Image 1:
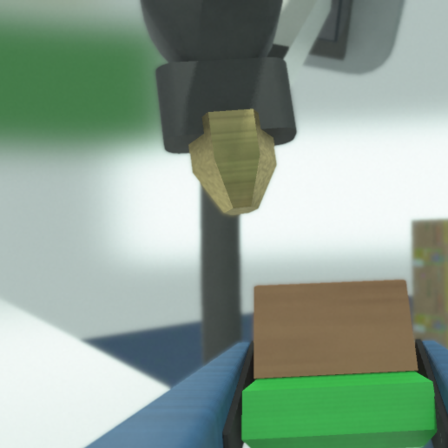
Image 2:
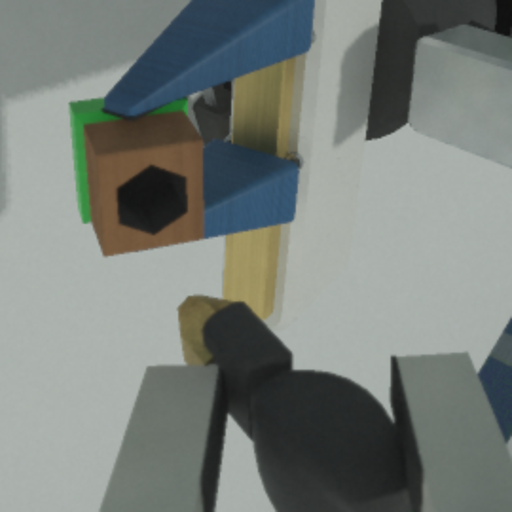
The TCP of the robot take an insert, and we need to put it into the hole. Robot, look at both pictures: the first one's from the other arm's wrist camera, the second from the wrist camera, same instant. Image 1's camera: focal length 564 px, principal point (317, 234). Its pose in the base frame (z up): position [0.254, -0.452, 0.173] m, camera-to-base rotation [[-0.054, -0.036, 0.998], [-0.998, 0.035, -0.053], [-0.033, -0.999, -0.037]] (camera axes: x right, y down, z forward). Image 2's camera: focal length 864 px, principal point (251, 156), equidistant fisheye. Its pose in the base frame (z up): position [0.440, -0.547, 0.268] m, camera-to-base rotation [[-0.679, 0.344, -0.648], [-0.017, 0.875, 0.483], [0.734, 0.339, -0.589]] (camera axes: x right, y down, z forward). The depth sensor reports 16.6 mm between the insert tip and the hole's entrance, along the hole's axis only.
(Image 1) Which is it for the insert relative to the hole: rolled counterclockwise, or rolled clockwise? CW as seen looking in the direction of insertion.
counterclockwise
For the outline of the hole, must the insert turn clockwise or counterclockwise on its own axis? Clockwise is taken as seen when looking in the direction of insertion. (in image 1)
clockwise
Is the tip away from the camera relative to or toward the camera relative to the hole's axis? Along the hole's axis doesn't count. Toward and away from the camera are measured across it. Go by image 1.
toward
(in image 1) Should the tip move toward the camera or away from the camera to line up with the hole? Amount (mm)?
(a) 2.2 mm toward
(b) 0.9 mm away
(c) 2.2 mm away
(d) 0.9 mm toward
c
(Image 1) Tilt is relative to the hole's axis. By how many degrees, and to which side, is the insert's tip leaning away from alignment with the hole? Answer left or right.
7 degrees, right
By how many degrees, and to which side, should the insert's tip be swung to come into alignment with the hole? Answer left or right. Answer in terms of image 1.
7 degrees, left
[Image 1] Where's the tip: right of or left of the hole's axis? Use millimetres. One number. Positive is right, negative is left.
-14.2
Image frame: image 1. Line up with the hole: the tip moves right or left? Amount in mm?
14.2 mm right
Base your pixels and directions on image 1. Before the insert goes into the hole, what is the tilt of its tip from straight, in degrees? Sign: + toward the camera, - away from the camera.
-15°
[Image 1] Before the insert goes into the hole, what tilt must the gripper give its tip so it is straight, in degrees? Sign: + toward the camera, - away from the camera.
+15°
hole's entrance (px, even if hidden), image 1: (327, 302)
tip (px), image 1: (241, 211)
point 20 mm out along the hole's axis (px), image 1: (320, 198)
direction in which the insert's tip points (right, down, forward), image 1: [0.16, 0.97, -0.17]
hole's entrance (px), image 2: (152, 200)
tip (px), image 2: (190, 306)
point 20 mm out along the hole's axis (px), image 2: (180, 257)
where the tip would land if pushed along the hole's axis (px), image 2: (167, 257)
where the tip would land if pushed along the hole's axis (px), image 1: (240, 301)
